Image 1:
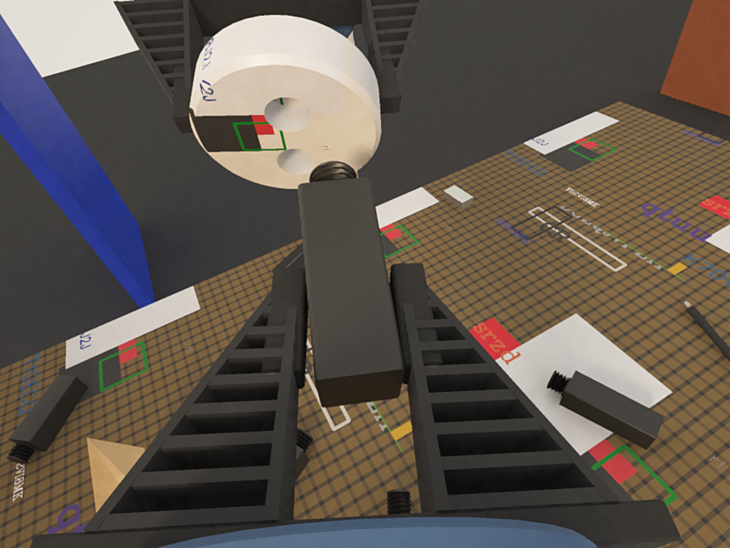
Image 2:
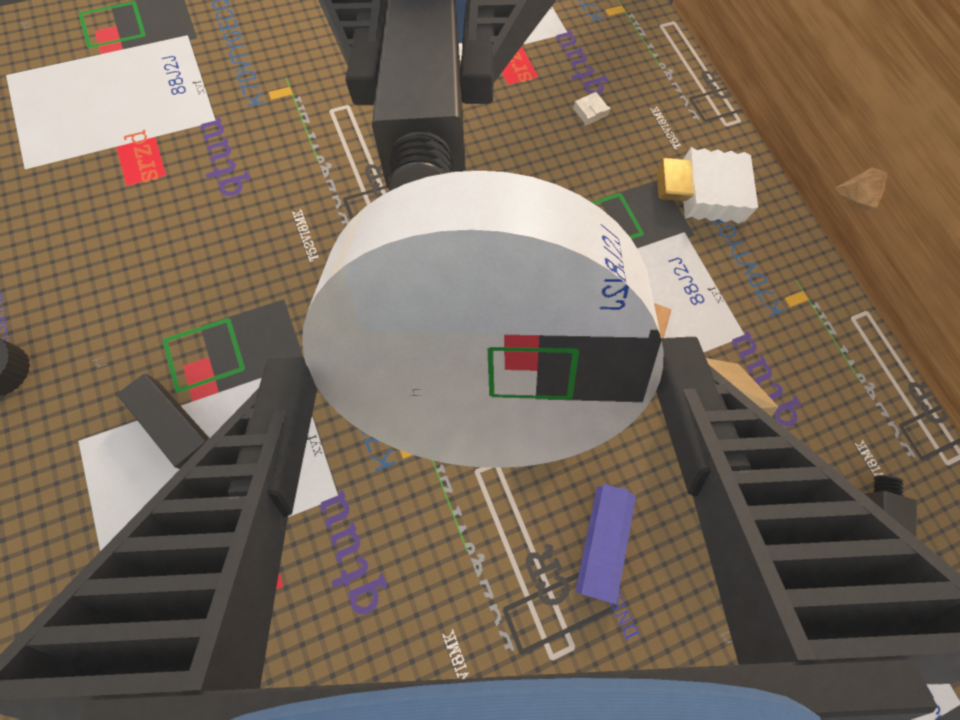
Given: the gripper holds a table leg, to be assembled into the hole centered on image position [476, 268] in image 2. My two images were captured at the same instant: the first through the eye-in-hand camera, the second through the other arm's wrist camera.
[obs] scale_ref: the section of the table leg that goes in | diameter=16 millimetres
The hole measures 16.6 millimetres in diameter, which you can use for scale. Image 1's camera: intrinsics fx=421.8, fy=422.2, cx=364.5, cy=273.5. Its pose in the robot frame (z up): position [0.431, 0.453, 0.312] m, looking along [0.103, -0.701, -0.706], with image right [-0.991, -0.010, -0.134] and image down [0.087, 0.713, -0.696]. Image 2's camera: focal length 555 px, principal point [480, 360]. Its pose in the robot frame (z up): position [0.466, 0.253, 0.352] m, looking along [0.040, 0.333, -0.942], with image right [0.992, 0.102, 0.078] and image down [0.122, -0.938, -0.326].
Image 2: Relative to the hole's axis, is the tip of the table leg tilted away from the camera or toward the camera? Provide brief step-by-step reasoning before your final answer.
Tip at [420, 190]
50 mm back along its center line: [424, 65]
If it were straight, that would be at [443, 99]
The difference has a component of 30.1 px toward the camera
At about 3.47 px/mm, that's 30.1 / 3.47 = 8.7 mm
Its back end leans asin(8.7 / 50) = 10° that way, so its tip points away from the camera
Answer: Away

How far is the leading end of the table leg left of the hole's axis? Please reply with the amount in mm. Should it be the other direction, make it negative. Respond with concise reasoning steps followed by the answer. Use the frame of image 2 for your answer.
Tip at [420, 190], hole at [476, 268]
Gap along the axis ≈ 27.9 mm
Pushed straight in, it lands at [402, 263]
Its miss has a component of 74.0 px left
Scale that way ≈ 4.83 px/mm
Offset = 74.0 / 4.83 = 15.3 mm
Answer: 15.3
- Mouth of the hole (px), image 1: [288, 115]
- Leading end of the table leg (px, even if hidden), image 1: [332, 178]
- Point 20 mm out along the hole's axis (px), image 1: [286, 161]
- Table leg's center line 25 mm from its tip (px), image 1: [340, 237]
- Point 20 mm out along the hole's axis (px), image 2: [482, 213]
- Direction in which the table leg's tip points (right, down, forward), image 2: [0.03, 0.87, -0.50]
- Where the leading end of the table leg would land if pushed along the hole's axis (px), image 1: [331, 112]

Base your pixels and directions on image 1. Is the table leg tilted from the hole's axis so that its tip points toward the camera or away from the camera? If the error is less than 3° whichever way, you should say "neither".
Away

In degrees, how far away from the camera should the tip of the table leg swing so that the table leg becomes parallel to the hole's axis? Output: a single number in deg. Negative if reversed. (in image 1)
-12
